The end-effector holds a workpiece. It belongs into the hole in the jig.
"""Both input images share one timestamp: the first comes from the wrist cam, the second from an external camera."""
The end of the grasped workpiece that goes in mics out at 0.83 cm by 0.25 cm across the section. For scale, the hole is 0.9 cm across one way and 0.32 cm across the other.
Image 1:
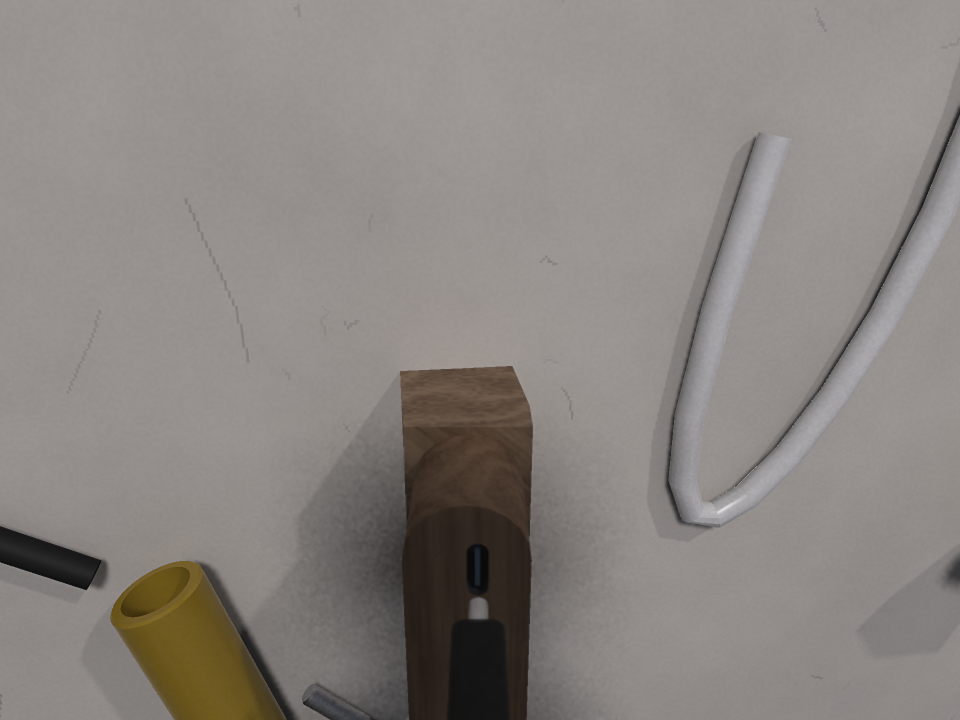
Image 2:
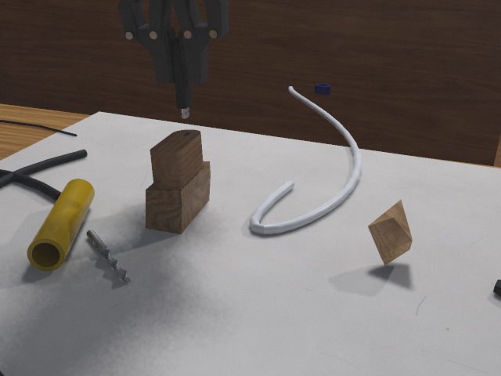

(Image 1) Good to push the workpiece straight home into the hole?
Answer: Yes. It's lined up and straight, so guide it straight in.
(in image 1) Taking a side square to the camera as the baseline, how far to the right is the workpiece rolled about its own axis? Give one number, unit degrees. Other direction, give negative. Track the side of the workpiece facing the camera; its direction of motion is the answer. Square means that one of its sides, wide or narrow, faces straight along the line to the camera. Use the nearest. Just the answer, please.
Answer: 0
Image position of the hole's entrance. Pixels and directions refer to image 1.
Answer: [477, 570]
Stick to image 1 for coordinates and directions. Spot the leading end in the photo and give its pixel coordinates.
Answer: [478, 621]
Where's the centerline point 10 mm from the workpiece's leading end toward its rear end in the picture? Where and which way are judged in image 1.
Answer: [478, 680]
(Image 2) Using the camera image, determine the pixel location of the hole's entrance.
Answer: [187, 134]
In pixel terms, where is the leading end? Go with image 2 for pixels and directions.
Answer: [185, 117]
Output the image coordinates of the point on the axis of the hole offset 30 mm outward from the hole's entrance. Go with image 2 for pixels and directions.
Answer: [183, 86]
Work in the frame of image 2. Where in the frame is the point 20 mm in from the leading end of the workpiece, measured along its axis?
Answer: [183, 85]
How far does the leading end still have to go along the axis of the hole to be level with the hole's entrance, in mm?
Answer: 10.6 mm
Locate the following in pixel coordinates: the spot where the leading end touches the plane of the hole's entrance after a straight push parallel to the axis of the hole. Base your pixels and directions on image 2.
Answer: [187, 134]
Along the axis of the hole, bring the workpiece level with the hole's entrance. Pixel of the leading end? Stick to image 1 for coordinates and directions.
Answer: [478, 571]
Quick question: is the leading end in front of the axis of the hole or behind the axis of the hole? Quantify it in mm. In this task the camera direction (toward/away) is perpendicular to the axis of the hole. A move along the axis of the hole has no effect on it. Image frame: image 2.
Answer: In front, 0.2 mm
